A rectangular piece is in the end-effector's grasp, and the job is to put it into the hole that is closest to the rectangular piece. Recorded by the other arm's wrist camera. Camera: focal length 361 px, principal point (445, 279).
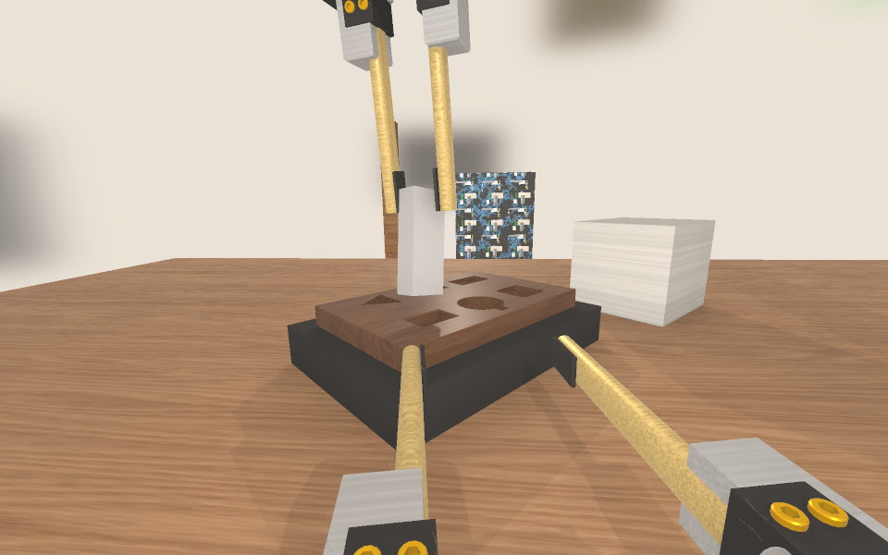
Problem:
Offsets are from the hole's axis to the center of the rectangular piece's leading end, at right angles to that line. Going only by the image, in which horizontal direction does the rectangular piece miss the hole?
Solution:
Leftward

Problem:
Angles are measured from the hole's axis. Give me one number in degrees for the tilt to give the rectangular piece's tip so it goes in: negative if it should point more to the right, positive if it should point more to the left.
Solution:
-2°

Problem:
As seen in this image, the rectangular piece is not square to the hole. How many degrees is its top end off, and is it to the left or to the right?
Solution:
2 degrees, to the right

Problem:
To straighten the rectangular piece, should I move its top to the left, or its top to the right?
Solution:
Top to the left

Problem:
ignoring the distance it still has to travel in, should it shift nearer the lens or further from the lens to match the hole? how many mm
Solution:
nearer the lens, 6 mm

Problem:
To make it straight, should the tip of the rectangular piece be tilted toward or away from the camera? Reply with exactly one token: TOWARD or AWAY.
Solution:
AWAY
